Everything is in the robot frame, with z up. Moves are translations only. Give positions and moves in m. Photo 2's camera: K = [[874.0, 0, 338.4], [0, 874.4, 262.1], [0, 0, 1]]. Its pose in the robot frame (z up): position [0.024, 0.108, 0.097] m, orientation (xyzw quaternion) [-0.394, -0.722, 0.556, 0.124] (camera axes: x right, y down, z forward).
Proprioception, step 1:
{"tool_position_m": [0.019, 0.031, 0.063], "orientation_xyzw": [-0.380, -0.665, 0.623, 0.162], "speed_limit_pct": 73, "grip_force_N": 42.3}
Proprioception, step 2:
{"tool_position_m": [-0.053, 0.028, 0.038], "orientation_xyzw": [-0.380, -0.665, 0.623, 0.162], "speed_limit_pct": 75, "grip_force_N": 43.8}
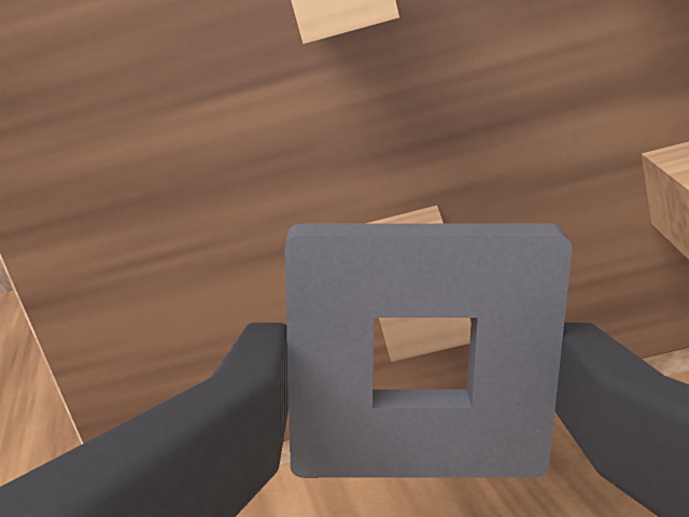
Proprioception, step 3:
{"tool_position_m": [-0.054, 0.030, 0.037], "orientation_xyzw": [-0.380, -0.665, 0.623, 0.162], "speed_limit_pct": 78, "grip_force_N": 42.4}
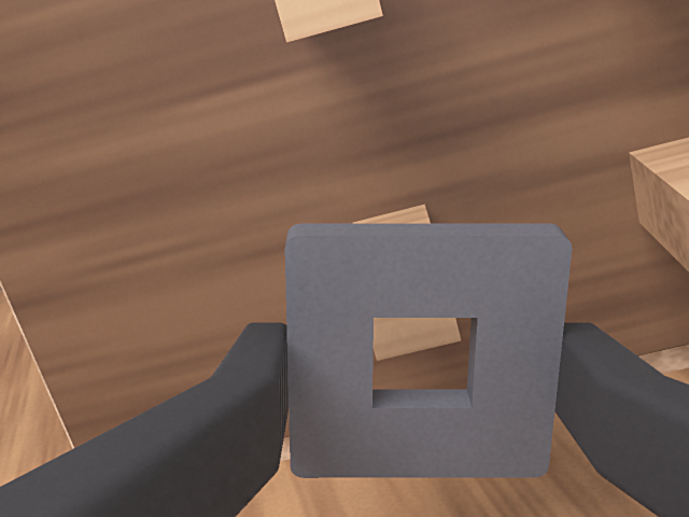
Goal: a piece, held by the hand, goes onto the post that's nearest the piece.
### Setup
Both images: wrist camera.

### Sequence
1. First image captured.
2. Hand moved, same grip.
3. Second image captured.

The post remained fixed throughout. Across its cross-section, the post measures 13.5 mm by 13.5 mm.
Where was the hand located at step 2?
[-0.053, 0.028, 0.038]

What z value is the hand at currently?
0.037

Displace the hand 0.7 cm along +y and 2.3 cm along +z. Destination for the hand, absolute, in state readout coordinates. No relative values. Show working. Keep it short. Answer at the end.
Now at [-0.054, 0.030, 0.037]
Move by [0.000, 0.007, 0.023]
x: -0.054 + 0.000 = -0.054
y: 0.030 + 0.007 = 0.037
z: 0.037 + 0.023 = 0.060
So: [-0.054, 0.037, 0.060]
